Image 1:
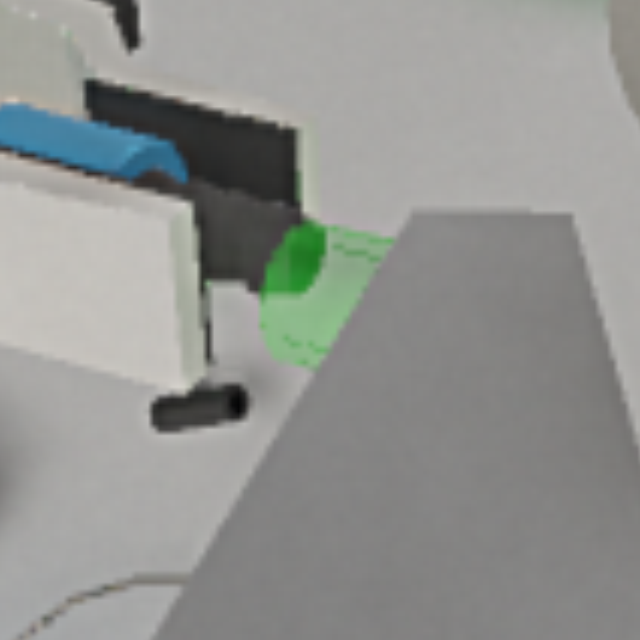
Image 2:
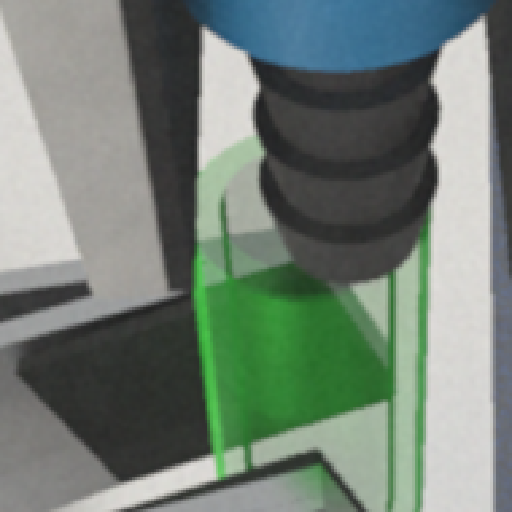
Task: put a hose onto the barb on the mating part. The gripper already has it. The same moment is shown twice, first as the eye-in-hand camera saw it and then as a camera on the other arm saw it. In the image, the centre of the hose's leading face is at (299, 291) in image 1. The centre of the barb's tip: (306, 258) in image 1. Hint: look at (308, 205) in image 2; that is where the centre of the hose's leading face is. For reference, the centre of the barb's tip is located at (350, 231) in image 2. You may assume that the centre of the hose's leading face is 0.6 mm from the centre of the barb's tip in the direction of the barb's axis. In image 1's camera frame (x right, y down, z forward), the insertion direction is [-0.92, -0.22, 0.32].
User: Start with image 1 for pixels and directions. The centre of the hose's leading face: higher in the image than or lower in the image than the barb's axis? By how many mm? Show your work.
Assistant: Leading end at (299, 291), barb at (306, 258)
Gap along the axis ≈ 0.6 mm
Pushed straight on, it lands at (294, 290)
Its miss has a component of 33.9 px toward the bottom of the picture
Scale that way ≈ 8.68 px/mm
Offset = 33.9 / 8.68 = 3.9 mm
Answer: 3.9 mm lower
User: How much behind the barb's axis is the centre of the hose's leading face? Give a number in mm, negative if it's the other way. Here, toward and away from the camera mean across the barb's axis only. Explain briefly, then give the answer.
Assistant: Image 1: leading end at (299, 291), barb at (306, 258)
Image 2: leading end at (308, 205), barb at (350, 231)
Let g be the gap along the axis, d the offset away from image 1's camera, and s the offset downward in image 1
s ≈ 3.9 mm
In image 1 it looks 0.2 mm out along the axis: 0.88 g + 0.47 d - 0.01 s = 0.2
In image 2 it looks -2.7 mm across the axis (right is positive): 0.81 d - 0.59 s = -2.7
Solving: g = 0.5 mm, d = -0.5 mm
Answer: -0.5
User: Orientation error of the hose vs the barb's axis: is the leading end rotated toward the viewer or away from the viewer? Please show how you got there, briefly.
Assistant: If it were straight, the hose would be seen about 62° from end-on
It's seen about 60° from end-on
Its back end leans 62 - 60 = 2° toward the viewer, so its leading end points away from the viewer
Answer: Away
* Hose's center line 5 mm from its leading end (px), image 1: (336, 300)
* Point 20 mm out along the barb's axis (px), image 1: (459, 300)
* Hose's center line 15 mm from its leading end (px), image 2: (314, 351)
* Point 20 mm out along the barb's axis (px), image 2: (356, 407)
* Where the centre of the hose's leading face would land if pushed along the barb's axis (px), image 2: (307, 199)
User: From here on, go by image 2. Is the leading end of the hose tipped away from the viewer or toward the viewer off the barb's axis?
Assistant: Away
